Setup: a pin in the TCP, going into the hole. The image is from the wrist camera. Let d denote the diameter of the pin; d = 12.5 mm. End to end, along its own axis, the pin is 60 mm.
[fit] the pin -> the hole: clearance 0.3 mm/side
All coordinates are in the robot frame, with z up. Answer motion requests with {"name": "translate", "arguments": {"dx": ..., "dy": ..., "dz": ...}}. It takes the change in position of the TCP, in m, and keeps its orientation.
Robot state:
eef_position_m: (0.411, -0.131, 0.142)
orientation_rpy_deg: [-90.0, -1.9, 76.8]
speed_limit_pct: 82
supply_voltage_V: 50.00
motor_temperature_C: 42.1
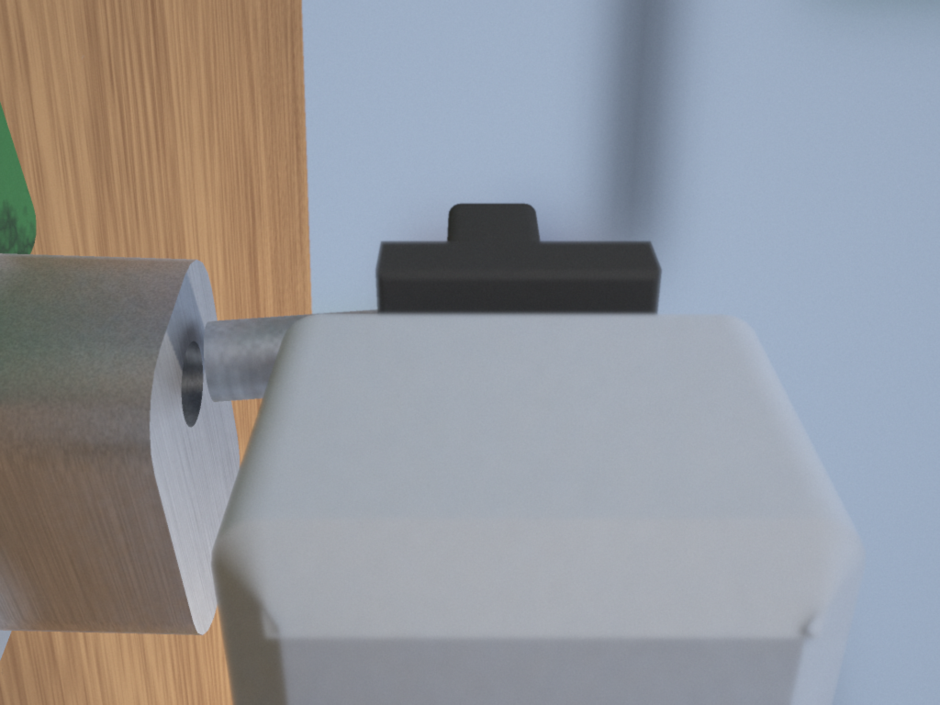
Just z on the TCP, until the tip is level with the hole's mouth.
{"name": "translate", "arguments": {"dx": 0.000, "dy": 0.000, "dz": -0.002}}
